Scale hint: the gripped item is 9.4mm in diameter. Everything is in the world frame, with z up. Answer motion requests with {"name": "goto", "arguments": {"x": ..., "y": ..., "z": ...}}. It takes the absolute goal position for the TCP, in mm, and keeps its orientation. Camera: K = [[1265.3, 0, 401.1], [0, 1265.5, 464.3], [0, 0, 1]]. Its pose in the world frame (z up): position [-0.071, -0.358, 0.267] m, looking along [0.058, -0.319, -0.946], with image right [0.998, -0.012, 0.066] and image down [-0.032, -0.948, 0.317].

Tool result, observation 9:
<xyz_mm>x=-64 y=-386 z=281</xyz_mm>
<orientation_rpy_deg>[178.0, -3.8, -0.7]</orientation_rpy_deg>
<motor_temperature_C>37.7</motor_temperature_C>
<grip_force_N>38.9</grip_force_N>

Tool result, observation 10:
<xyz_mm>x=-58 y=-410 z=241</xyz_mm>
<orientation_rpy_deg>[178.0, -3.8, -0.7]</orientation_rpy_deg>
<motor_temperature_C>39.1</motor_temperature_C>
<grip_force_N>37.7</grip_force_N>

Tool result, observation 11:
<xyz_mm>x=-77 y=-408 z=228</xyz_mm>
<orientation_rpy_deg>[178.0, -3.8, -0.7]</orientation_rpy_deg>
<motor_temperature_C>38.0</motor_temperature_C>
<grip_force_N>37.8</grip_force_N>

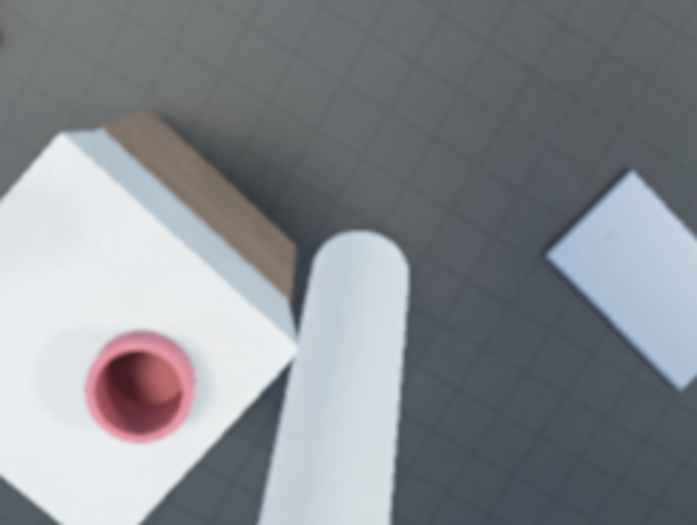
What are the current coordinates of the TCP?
x=-77 y=-408 z=228
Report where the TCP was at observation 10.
x=-58 y=-410 z=241
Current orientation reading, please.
[178.0, -3.8, -0.7]
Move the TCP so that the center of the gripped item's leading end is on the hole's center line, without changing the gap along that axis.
{"name": "goto", "arguments": {"x": -102, "y": -425, "z": 230}}
